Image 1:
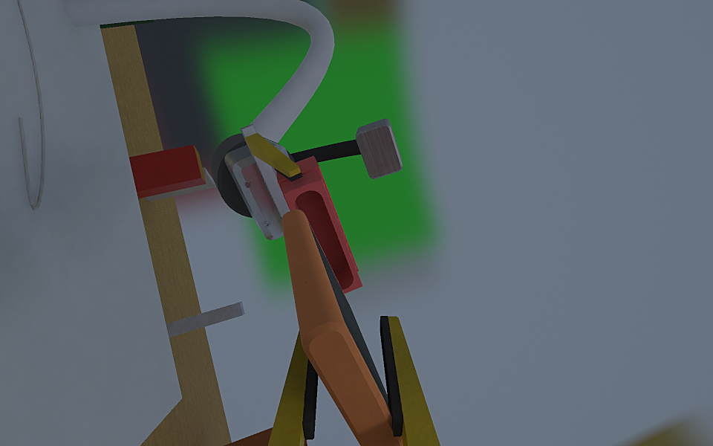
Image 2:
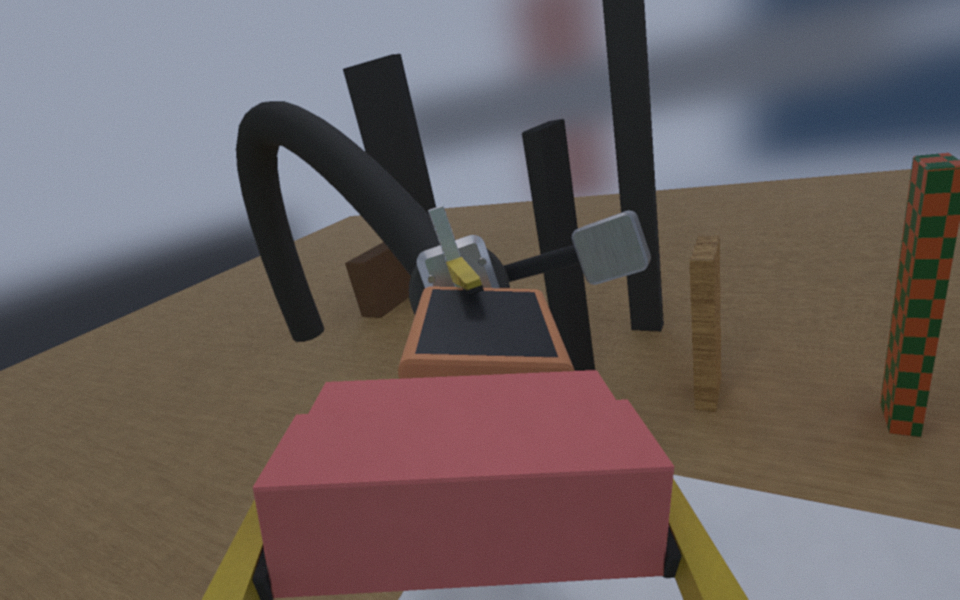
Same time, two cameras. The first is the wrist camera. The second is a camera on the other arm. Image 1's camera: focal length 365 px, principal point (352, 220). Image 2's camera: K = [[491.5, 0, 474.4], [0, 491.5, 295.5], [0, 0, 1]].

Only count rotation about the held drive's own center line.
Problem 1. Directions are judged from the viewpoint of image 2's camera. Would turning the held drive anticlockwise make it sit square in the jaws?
yes

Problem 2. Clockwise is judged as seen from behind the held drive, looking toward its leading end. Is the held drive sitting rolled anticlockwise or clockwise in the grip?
anticlockwise
